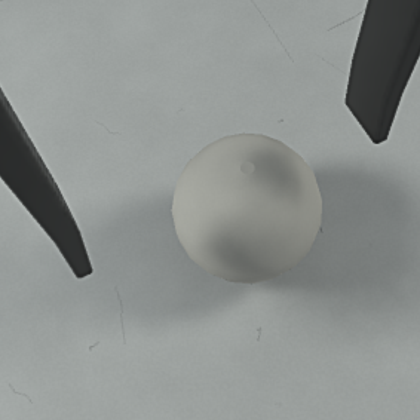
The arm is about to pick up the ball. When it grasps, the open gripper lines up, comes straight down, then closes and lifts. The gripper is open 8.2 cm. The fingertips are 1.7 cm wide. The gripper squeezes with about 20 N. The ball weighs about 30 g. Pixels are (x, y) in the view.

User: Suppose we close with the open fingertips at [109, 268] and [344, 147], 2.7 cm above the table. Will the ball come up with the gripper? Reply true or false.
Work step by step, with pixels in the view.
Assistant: Way in: clear.
The fingers overlap it by 1.8 cm from their tips.
Width at the pads: 4.4 cm
Once gripped, the pads press on it about 10° from head-on.
Weight: about 30 g
Center of mass: [247, 208], 0.1 cm horizontally from the middle of where it's gripped
The pads can hold that.
Answer: true
